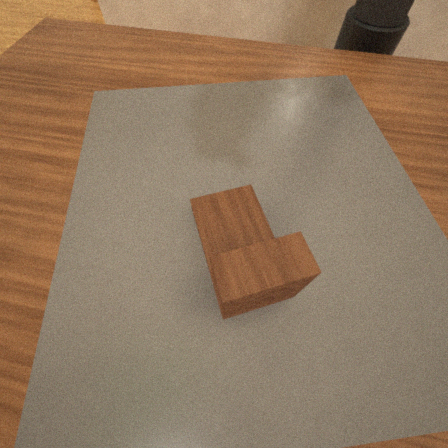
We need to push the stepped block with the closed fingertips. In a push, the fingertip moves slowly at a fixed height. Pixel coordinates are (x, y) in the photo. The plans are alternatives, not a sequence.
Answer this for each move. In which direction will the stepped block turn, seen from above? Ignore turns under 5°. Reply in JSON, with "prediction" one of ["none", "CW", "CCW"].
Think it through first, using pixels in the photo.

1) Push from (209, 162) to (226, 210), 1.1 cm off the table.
Center of mass: (246, 256)
The line of the push goes through the center of mass.
That leaves almost no lever to turn it.
Answer: {"prediction": "none"}

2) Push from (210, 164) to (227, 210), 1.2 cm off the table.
Center of mass: (246, 256)
The line of the push goes through the center of mass.
That leaves almost no lever to turn it.
Answer: {"prediction": "none"}

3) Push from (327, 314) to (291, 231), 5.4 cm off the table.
Center of mass: (246, 256)
Looking along the push, its line passes 2.5 cm right of the center of mass.
Pushing on the right turns it counterclockwise.
Answer: {"prediction": "CCW"}

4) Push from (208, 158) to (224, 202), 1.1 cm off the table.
Center of mass: (246, 256)
The line of the push goes through the center of mass.
That leaves almost no lever to turn it.
Answer: {"prediction": "none"}
